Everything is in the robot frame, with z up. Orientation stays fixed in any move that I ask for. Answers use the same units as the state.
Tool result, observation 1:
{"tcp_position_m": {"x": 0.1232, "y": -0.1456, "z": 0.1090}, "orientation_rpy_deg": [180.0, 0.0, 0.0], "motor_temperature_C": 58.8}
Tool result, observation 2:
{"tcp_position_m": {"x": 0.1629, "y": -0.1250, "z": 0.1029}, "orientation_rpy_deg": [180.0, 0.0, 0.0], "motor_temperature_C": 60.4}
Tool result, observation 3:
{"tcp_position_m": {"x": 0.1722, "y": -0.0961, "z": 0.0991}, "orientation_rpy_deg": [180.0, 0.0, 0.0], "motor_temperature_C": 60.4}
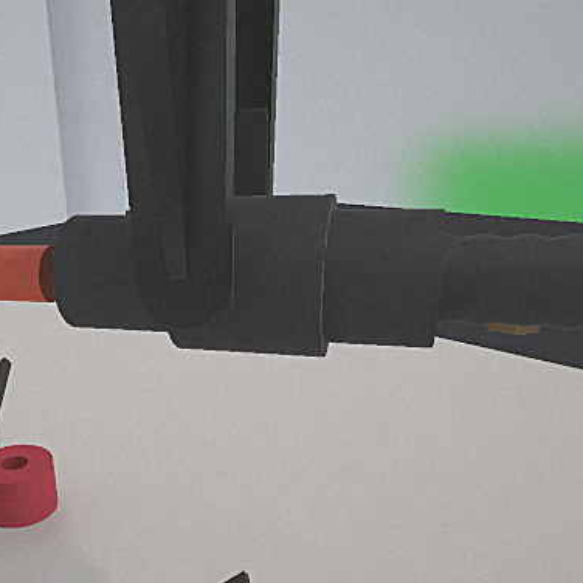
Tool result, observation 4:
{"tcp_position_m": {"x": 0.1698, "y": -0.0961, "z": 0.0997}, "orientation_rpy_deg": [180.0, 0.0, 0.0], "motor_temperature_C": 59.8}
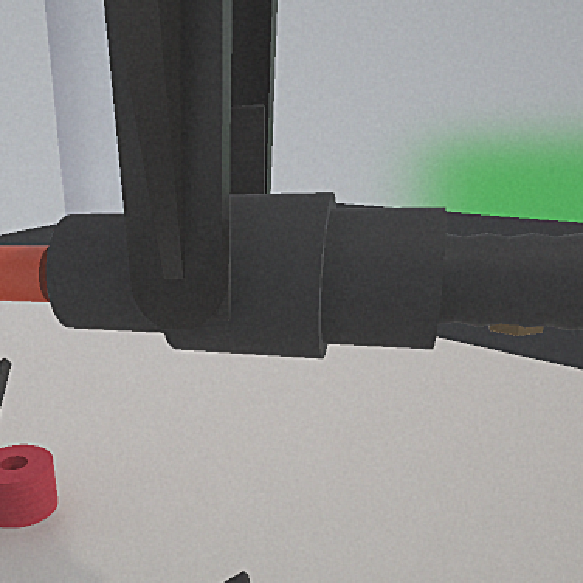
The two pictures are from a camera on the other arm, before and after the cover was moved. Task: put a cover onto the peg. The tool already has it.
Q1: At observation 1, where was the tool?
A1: {"x": 0.1232, "y": -0.1456, "z": 0.1090}
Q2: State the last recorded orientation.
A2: [180.0, 0.0, 0.0]
